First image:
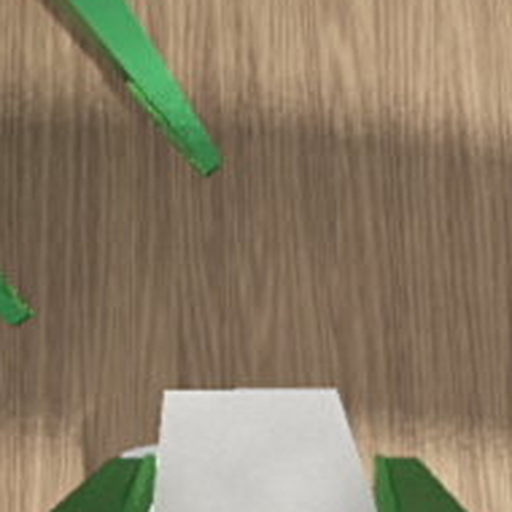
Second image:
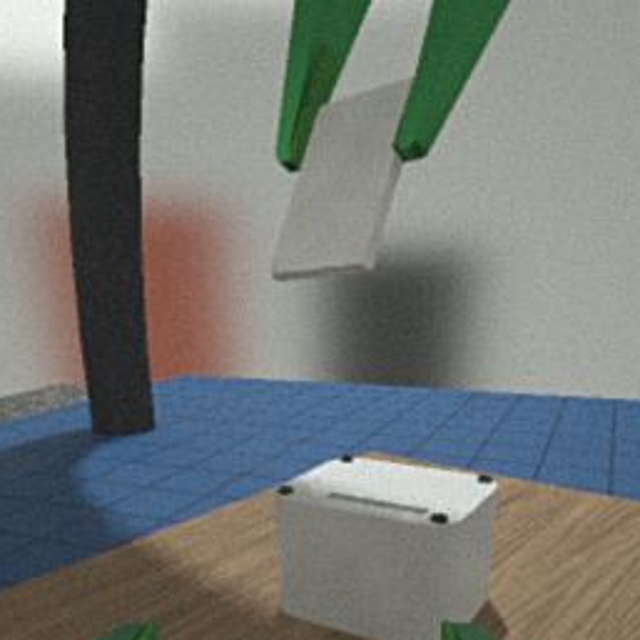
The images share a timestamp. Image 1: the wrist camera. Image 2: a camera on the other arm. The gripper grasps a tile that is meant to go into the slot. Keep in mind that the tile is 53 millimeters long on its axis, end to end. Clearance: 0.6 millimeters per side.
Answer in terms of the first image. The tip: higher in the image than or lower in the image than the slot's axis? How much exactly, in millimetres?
Higher, 11.0 mm
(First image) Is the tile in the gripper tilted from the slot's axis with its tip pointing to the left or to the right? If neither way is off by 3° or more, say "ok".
Left
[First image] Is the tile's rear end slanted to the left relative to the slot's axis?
No
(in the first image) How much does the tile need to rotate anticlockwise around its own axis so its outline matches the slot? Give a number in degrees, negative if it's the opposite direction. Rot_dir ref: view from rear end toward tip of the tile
10
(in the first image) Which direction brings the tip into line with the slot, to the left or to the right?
Left
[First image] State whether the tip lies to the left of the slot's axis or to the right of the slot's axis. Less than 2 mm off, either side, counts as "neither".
Right
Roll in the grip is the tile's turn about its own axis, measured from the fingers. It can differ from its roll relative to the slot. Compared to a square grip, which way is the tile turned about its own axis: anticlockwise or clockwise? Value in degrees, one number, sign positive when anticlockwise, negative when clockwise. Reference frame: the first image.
-2
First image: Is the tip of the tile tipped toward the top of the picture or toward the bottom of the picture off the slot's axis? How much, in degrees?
Up, 32°
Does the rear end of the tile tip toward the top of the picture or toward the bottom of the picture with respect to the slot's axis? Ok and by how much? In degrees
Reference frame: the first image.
Down, 32°
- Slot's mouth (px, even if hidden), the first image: (208, 475)
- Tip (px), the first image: (250, 399)
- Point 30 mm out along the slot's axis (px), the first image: (198, 467)
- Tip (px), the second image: (317, 273)
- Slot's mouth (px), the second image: (376, 503)
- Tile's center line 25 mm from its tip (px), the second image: (342, 188)
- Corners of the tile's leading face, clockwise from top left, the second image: (268, 274), (362, 263), (371, 272), (277, 282)
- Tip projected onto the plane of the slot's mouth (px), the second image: (321, 503)
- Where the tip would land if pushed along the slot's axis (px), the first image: (258, 433)
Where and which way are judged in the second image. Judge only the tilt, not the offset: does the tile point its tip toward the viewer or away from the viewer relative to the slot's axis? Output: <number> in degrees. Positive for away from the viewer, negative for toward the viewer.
-29
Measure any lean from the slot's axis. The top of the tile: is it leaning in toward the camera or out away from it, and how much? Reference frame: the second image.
Out away from the camera, 29 degrees
